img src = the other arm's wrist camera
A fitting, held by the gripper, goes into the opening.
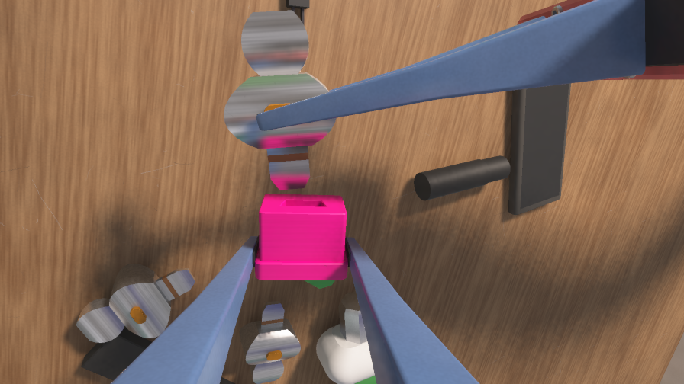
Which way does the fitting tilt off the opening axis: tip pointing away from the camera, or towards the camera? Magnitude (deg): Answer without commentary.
1° away
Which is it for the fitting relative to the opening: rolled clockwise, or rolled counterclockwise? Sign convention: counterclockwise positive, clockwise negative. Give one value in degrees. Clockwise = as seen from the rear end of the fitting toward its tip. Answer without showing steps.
-1
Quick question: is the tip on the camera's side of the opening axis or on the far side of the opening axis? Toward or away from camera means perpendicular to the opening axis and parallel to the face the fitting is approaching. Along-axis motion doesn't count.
far side
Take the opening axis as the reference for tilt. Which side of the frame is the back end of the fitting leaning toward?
Left
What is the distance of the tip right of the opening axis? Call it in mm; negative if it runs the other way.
-4
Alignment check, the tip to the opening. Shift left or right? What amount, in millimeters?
4 mm right
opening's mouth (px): [303, 202]
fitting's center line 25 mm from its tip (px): [284, 118]
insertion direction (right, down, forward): [-0.05, 0.95, 0.30]
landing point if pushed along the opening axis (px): [292, 195]
